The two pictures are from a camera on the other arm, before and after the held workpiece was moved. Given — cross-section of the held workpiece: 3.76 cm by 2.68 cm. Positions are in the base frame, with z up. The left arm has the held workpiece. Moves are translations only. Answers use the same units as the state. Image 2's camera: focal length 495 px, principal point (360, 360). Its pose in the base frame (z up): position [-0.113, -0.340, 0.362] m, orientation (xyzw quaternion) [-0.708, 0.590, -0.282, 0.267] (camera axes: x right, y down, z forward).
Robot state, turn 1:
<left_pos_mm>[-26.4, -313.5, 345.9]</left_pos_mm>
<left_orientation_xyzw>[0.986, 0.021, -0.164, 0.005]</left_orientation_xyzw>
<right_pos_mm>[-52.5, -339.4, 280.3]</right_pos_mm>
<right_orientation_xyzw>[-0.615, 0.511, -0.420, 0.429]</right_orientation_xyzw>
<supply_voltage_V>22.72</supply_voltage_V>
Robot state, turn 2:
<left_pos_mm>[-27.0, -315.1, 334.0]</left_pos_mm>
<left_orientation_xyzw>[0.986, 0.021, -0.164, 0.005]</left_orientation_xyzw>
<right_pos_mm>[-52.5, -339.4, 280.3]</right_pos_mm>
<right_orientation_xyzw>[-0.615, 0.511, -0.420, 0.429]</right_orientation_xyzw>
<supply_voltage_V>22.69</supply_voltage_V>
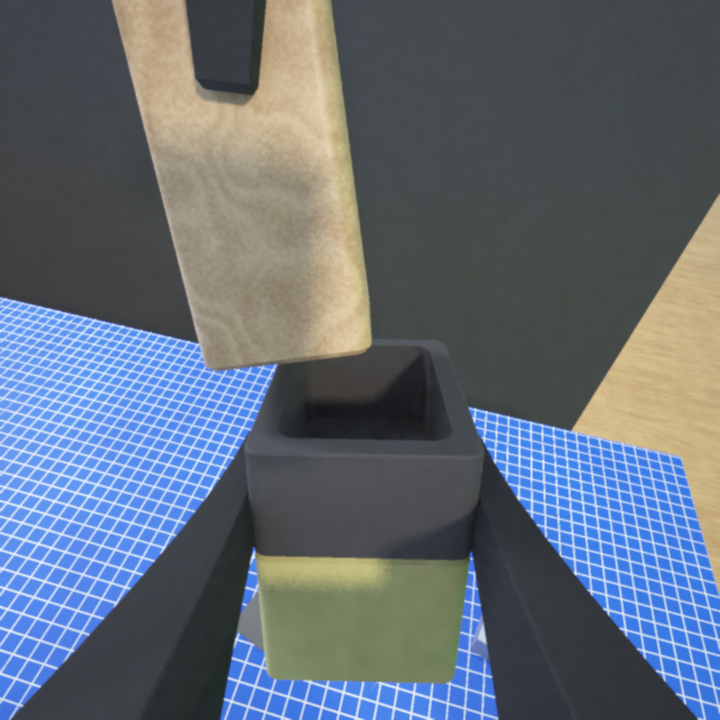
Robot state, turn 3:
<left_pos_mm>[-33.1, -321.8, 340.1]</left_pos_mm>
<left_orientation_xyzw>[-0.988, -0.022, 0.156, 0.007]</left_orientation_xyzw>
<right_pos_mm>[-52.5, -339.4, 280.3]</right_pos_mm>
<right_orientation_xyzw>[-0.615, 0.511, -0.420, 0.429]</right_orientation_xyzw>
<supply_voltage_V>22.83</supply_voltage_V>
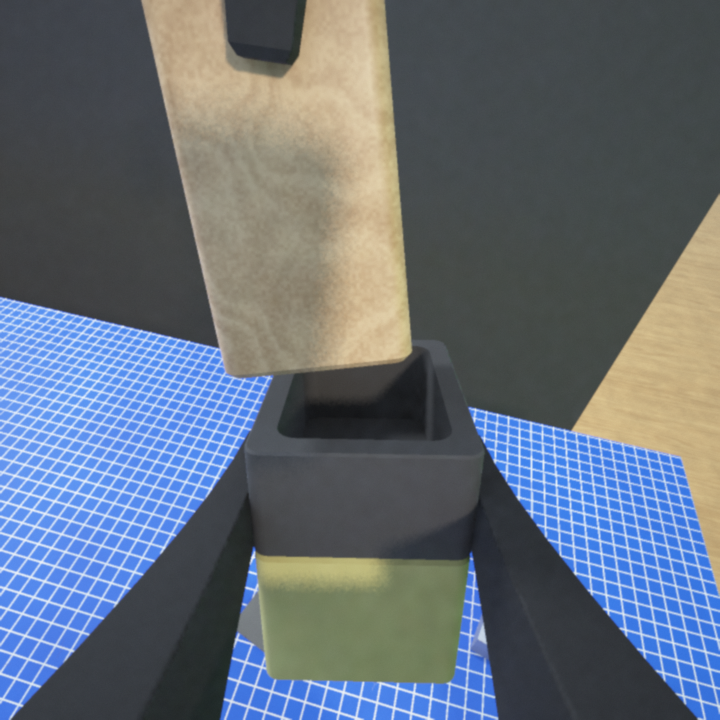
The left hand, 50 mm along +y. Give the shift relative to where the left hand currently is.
[0.0, 50.0, 0.0]
